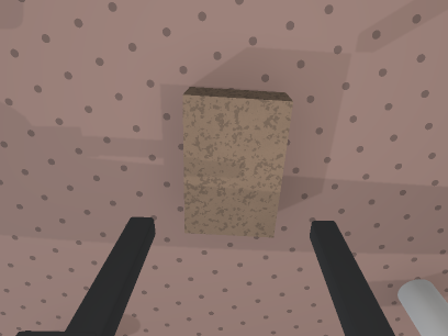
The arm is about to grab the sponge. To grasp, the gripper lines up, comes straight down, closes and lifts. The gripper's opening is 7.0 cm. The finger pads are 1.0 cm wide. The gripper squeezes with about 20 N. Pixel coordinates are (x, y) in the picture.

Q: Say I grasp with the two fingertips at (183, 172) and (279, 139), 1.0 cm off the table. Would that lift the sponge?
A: No
